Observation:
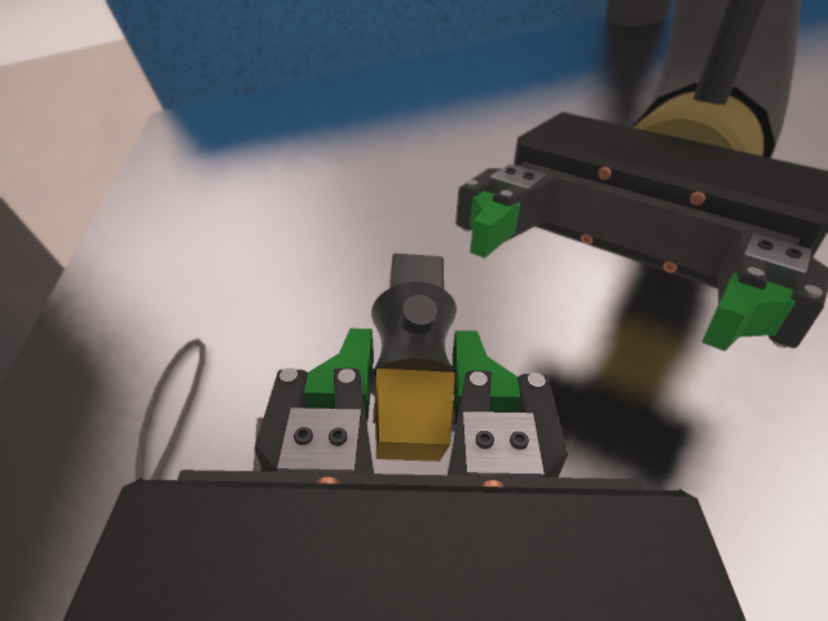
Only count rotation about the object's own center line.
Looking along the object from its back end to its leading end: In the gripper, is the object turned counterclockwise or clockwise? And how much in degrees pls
5.2° clockwise
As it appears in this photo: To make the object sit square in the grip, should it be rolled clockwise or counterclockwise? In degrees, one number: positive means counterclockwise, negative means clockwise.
5.2
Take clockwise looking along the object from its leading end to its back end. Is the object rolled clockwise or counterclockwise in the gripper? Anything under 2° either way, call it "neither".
counterclockwise
